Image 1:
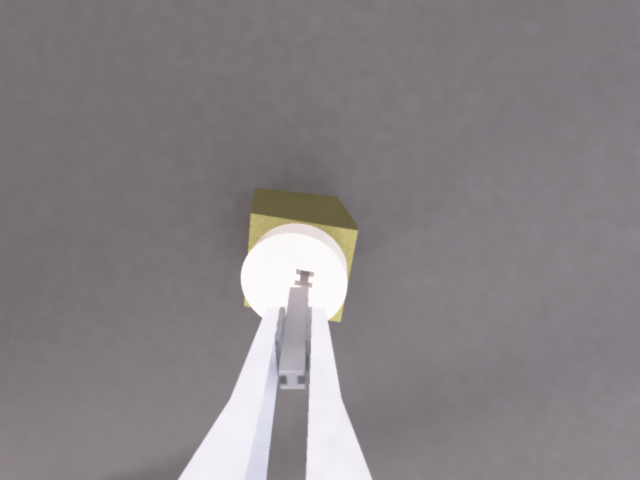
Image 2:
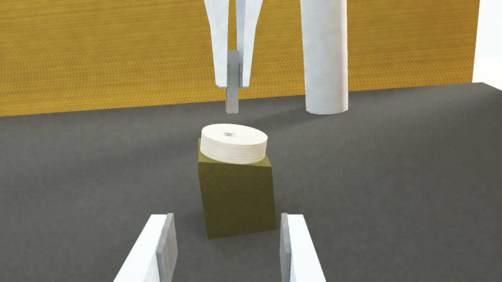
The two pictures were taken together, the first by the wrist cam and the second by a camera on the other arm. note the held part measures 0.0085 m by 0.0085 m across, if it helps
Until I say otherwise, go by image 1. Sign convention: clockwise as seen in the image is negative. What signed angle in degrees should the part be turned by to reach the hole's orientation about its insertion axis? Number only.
-8
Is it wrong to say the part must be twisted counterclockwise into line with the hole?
Yes
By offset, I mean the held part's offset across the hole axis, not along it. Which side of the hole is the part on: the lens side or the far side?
the lens side
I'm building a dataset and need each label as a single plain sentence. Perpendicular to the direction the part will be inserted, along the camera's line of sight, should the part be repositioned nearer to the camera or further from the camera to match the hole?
It should be repositioned further from the camera.
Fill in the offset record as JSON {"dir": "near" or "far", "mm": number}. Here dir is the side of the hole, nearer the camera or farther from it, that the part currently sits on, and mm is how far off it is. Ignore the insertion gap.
{"dir": "near", "mm": 2}
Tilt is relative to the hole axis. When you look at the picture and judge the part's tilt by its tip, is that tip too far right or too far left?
The tip is too far left.
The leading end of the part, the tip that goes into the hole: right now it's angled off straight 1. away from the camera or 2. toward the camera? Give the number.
2
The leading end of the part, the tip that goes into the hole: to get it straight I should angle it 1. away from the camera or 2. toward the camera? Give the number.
1
